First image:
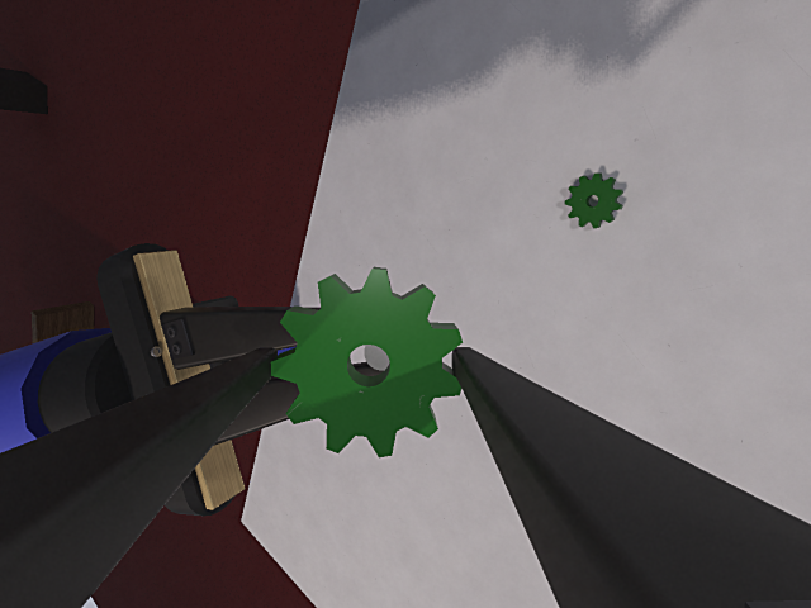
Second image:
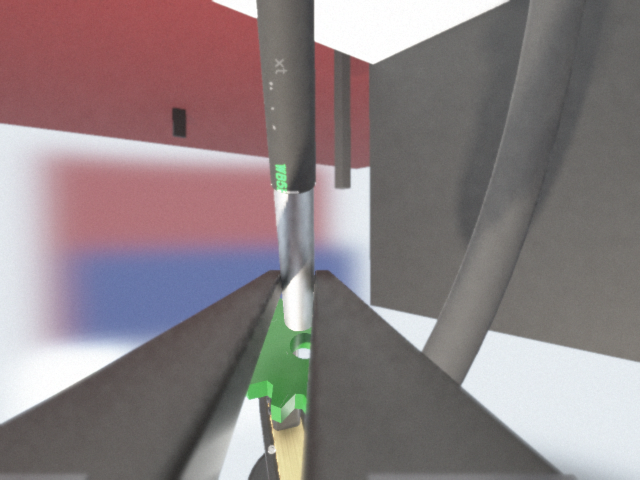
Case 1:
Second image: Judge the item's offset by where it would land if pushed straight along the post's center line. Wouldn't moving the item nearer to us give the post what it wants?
No
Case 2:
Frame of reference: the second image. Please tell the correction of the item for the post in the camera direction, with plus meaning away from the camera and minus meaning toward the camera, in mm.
+1.8 mm
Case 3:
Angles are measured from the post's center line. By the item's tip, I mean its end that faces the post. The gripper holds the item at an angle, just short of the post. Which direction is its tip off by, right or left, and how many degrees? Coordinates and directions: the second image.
Right, 4 degrees
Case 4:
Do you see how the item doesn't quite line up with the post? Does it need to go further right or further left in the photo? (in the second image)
It needs to go further left.
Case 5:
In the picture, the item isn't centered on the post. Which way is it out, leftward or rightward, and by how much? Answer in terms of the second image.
Rightward, 1.5 mm
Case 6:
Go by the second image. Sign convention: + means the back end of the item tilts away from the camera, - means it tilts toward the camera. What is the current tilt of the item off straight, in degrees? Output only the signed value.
+4
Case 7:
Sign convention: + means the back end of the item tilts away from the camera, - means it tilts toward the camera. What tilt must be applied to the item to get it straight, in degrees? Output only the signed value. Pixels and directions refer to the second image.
-4
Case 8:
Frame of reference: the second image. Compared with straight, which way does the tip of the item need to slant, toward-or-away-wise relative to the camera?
Away from the camera
